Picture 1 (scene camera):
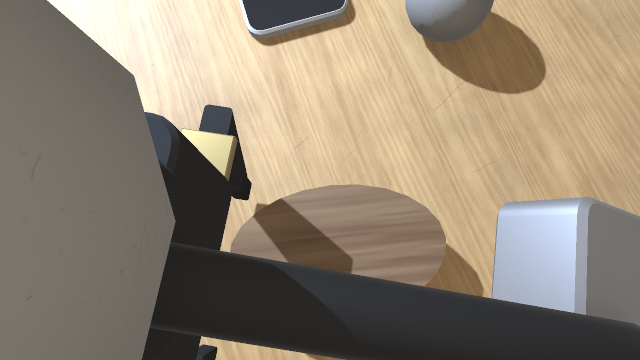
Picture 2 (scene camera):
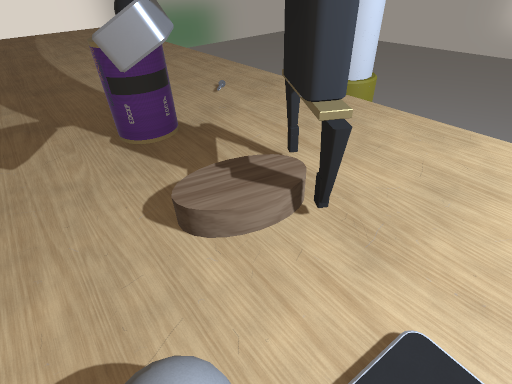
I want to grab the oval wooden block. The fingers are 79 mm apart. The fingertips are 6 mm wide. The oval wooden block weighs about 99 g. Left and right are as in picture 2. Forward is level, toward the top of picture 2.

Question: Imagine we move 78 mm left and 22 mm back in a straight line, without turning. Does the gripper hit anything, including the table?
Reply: Yes.
